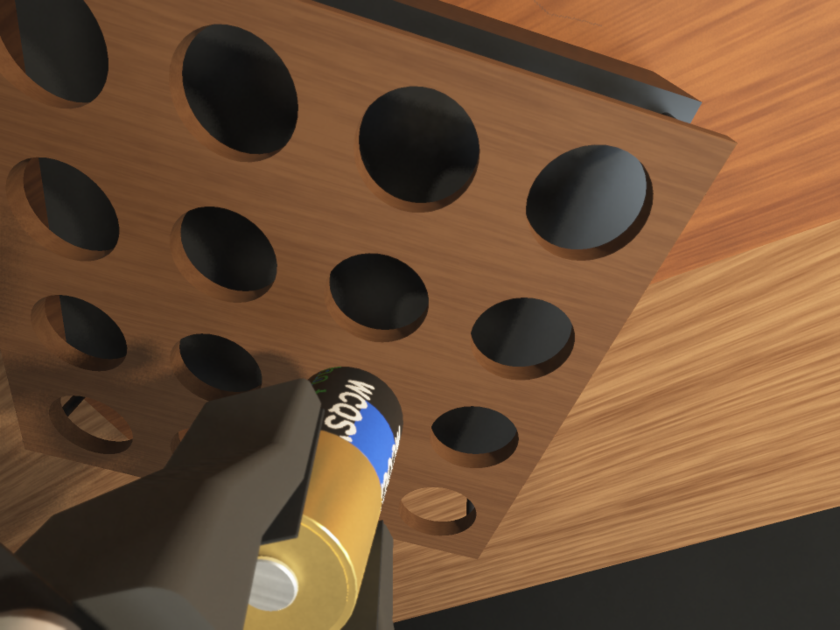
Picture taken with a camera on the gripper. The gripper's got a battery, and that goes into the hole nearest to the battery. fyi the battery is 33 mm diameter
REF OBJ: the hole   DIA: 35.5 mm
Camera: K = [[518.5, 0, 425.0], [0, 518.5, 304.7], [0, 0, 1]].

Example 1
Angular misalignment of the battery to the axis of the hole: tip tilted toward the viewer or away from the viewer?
Away
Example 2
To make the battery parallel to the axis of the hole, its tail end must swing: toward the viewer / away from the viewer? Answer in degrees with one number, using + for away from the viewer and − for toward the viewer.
16.1
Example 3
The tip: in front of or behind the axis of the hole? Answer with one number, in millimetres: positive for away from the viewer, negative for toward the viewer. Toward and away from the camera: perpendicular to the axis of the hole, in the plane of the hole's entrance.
18
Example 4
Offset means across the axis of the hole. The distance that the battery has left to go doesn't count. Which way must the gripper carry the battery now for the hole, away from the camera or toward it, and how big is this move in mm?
Toward the camera, 18 mm.
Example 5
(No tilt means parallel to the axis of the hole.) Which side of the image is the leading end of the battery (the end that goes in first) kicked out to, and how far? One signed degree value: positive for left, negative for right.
-5.6°
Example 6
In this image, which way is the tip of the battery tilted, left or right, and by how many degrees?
Right, 5.6 degrees
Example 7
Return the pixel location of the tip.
(348, 417)
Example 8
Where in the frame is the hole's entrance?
(376, 300)
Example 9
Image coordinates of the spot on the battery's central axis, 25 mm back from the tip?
(323, 466)
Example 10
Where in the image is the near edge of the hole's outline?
(389, 255)
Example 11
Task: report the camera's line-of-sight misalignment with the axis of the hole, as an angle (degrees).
34.5
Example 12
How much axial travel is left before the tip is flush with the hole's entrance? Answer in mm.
37 mm
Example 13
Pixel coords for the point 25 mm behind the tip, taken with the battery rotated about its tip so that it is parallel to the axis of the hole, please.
(327, 489)
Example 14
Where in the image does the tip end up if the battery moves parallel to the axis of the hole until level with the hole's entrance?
(370, 341)
